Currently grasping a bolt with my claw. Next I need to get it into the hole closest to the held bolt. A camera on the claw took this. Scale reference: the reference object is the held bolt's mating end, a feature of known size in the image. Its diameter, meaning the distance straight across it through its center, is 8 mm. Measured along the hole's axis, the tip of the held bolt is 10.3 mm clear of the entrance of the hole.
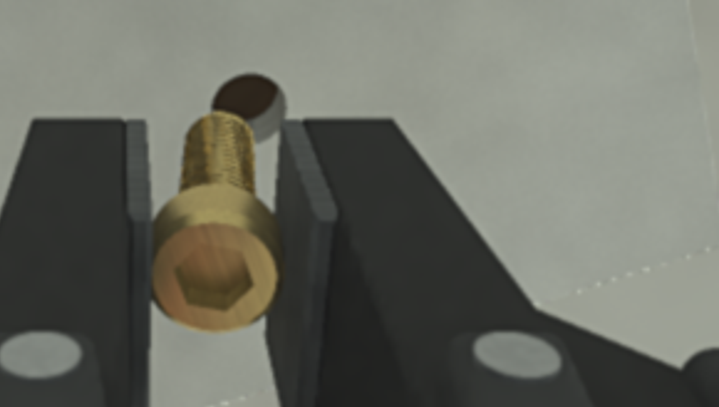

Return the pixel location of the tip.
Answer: [219, 144]
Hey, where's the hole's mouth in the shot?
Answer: [248, 109]
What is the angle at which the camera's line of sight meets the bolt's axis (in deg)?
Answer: 22.1°
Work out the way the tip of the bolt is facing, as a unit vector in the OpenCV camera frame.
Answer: [0.10, -0.47, 0.88]
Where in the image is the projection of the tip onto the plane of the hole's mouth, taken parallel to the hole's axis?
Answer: [212, 111]
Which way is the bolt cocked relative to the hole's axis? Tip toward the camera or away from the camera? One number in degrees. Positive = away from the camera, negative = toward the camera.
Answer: 1.7
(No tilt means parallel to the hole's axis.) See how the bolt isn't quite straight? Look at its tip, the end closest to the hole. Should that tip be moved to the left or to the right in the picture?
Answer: Left
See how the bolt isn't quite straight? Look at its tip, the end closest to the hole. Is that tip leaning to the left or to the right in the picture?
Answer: Right
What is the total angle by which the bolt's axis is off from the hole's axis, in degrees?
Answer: 5.5°
